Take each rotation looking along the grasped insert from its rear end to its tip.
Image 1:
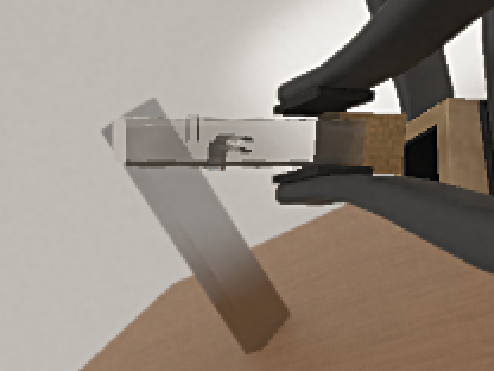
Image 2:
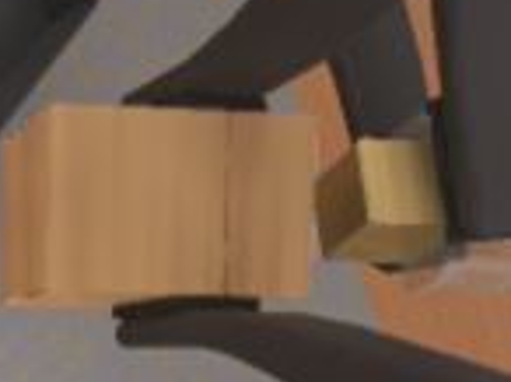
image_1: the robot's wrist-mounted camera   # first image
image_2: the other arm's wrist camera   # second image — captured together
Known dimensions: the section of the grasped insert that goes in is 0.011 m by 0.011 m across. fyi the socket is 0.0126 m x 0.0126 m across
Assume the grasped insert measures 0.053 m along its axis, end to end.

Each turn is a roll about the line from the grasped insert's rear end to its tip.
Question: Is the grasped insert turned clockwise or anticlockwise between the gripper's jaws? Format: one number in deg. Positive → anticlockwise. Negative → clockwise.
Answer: -10
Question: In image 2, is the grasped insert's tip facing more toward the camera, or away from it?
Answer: toward
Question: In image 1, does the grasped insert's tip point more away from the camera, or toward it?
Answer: away
